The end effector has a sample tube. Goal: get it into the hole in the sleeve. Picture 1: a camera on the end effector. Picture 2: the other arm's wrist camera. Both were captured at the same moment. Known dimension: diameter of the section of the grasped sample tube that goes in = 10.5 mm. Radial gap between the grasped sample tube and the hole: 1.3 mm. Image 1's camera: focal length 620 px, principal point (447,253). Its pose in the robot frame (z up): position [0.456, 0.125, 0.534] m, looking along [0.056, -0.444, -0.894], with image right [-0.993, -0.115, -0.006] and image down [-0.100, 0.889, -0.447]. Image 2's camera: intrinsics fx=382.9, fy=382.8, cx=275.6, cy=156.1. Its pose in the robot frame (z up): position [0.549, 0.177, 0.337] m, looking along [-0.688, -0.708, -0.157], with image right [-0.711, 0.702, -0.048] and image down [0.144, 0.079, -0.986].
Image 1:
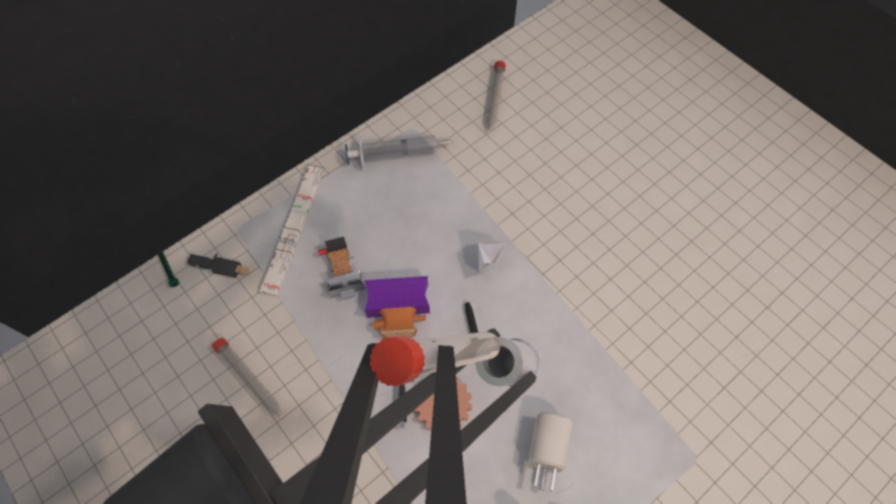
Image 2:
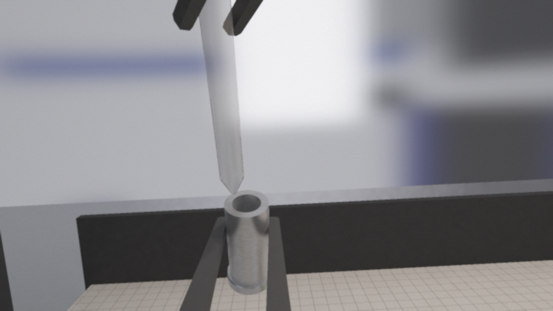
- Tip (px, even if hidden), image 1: (494,344)
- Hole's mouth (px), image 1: (498,361)
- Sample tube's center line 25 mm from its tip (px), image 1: (473,347)
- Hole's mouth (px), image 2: (246,203)
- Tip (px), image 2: (233,192)
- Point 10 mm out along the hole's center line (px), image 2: (245,184)
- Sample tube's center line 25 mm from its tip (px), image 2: (229,147)
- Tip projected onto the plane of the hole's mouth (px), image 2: (234,198)
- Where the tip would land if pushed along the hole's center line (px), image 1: (495,344)
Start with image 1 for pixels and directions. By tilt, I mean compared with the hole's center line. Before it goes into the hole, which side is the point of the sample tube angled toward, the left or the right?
It's angled toward the right.
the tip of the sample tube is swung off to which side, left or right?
right
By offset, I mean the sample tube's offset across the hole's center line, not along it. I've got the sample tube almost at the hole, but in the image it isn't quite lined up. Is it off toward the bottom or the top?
top
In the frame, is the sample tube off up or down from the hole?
up
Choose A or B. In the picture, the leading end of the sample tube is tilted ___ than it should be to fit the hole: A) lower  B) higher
B
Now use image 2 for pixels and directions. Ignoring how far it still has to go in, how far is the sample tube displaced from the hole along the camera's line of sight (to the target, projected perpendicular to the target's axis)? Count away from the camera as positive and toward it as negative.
+4.1 mm
